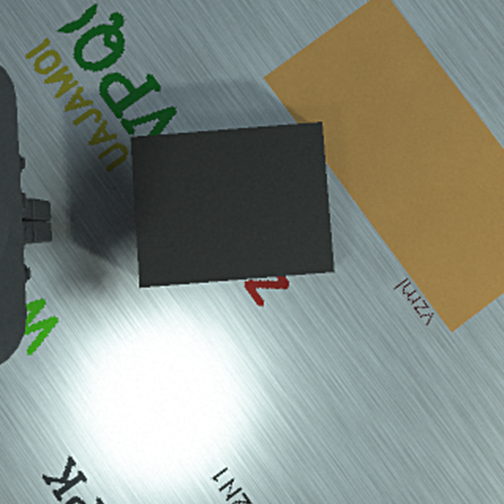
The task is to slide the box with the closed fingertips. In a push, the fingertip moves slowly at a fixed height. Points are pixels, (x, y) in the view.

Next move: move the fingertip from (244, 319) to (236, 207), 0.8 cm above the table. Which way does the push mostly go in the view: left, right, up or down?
up

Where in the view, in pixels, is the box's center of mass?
(234, 205)

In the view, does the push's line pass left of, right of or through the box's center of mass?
Through it

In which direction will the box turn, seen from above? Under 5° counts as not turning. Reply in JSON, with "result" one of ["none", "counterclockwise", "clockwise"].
{"result": "none"}
